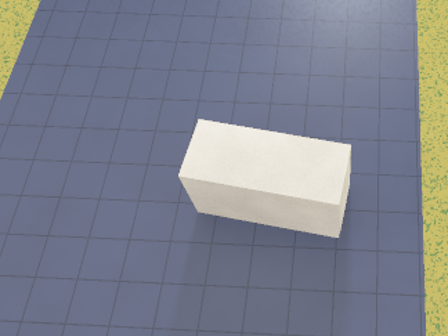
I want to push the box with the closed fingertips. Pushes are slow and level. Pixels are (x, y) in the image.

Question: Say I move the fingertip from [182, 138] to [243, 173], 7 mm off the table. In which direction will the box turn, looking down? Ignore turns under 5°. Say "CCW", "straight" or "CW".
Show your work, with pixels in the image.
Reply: In the image, it goes mostly right.
The center of mass is at [270, 180]. Projected to the push's height, it's at [273, 191].
The push's line passes through the center of mass.
Pushing right, through the center of mass, slides it with almost no turn.
Answer: straight
